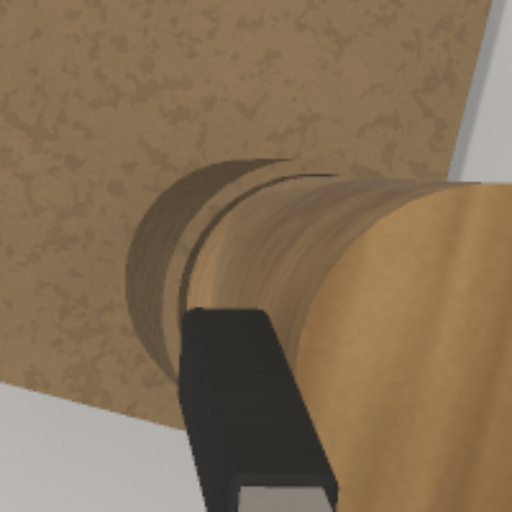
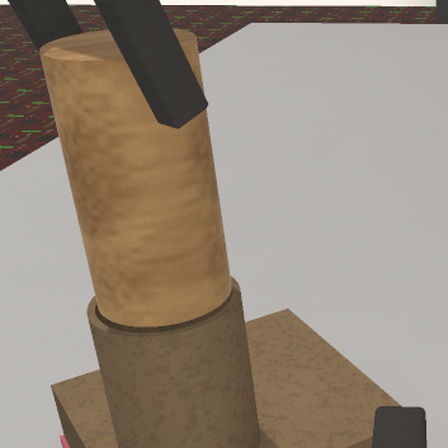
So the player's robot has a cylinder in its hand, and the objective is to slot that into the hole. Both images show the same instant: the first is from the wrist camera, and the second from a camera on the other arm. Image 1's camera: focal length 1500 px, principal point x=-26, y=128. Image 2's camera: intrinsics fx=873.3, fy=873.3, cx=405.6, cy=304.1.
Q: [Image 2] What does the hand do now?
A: It's lined up and straight, so slide it straight in.
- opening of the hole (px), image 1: x=315, y=310
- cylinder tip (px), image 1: x=320, y=310
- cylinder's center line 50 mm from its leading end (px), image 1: x=455, y=368
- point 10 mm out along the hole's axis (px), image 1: x=335, y=319
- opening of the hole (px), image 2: x=164, y=298
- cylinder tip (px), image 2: x=165, y=294
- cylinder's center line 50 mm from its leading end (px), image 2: x=128, y=90
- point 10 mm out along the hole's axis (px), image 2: x=158, y=261
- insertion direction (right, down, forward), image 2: [0.03, 0.88, 0.48]
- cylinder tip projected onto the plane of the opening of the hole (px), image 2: x=166, y=298
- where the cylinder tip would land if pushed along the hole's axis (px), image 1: x=318, y=309
